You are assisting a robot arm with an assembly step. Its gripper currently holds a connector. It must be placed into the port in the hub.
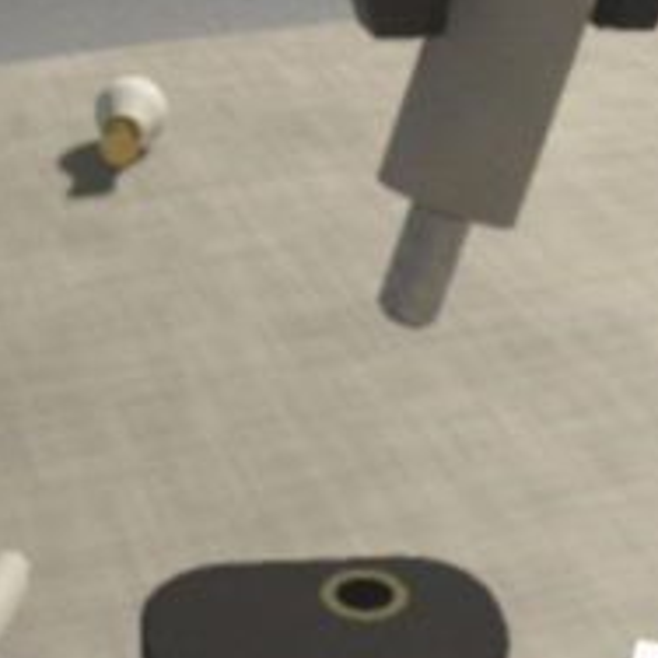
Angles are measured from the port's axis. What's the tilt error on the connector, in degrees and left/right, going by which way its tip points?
16° left

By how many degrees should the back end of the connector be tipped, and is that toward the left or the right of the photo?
16°, toward the left.

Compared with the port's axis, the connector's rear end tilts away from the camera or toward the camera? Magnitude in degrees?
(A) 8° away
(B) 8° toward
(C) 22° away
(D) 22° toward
A
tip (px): x=403, y=319
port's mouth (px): x=364, y=594
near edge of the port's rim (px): x=363, y=612
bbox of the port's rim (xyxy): [333, 577, 395, 612]
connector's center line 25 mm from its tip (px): x=500, y=45
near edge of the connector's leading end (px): x=404, y=325
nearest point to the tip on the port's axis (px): x=379, y=321
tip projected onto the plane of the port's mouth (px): x=386, y=591
